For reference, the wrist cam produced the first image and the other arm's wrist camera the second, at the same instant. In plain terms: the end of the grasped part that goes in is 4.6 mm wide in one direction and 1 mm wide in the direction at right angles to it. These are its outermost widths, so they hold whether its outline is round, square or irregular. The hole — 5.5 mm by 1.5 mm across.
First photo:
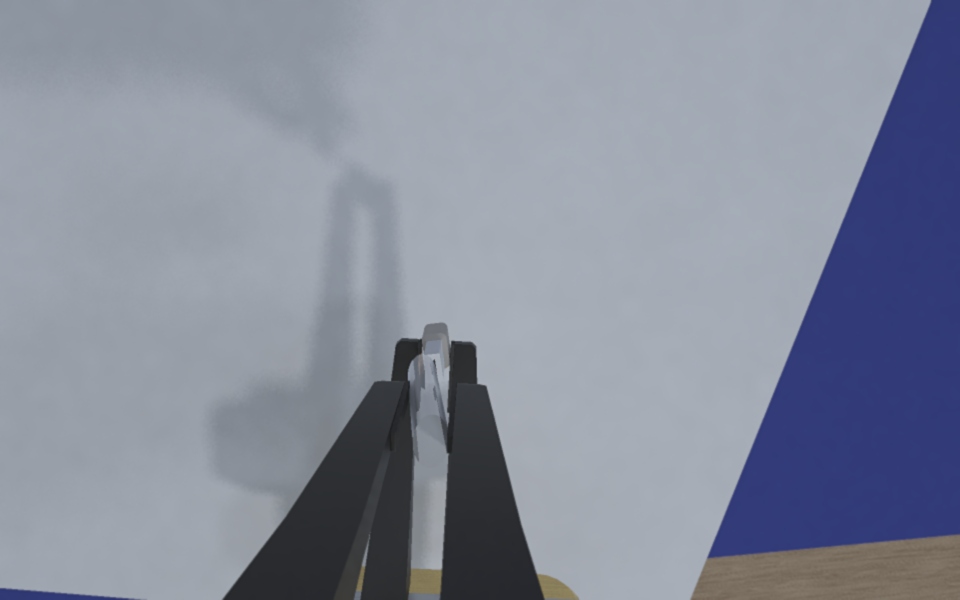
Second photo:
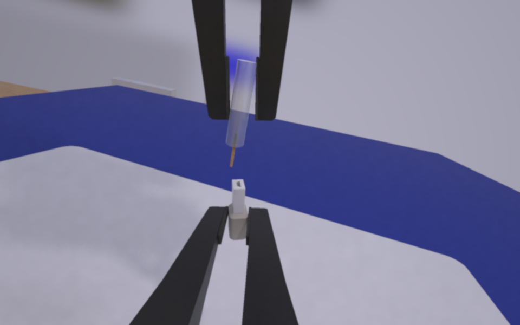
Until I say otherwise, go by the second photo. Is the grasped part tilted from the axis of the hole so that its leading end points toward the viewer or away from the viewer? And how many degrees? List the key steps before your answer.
If it were straight, the grasped part would be seen about 67° from end-on
It's seen about 67° from end-on
Its rear end leans 67 - 67 = 0°
Final answer: 0°
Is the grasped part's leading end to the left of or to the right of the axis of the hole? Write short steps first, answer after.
Leading end at (231, 165), hole at (238, 184)
Gap along the axis ≈ 6.1 mm
Pushed straight in, it lands at (231, 178)
Its miss has a component of 7.5 px to the left
Scale that way ≈ 2.48 px/mm
Offset = 7.5 / 2.48 = 3.0 mm
Final answer: Left
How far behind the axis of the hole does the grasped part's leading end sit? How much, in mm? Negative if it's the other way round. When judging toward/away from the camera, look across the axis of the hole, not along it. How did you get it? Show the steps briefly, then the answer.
The second photo: leading end at (231, 165), hole at (238, 184)
The first photo: leading end at (420, 361), hole at (433, 368)
Let g be the gap along the axis, d the offset away from the second photo's camera, and s the offset to the right in the second photo
s ≈ -3.0 mm
In the second photo it looks 7.6 mm out along the axis: 0.89 g + 0.45 d + 0.01 s = 7.6
In the first photo it looks -1.4 mm out along the axis: 0.41 g - 0.9 d - 0.16 s = -1.4
Solving: g = 6.1 mm, d = 4.9 mm
Final answer: 4.9
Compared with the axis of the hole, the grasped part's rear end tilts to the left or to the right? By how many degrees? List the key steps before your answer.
Leading end at (231, 165)
30 mm back along its center line: (242, 90)
If it were straight, that would be at (231, 89)
The difference has a component of 11.0 px to the right
At about 2.76 px/mm, that's 11.0 / 2.76 = 4.0 mm
Its rear end leans asin(4.0 / 30) = 8° that way, so its leading end points to the left
Final answer: 8° right
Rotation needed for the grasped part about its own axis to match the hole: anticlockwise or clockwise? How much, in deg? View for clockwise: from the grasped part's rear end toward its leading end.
9° anticlockwise
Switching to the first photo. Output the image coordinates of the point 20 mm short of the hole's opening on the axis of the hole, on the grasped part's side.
(429, 402)
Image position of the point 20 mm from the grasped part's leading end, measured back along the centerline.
(424, 394)
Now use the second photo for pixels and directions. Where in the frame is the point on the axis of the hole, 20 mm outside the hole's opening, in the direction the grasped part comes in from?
(239, 135)
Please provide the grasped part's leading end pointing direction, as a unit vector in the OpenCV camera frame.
[-0.18, 0.92, 0.36]
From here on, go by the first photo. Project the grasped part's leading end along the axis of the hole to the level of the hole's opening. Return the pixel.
(421, 352)
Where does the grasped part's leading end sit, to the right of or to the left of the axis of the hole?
Left
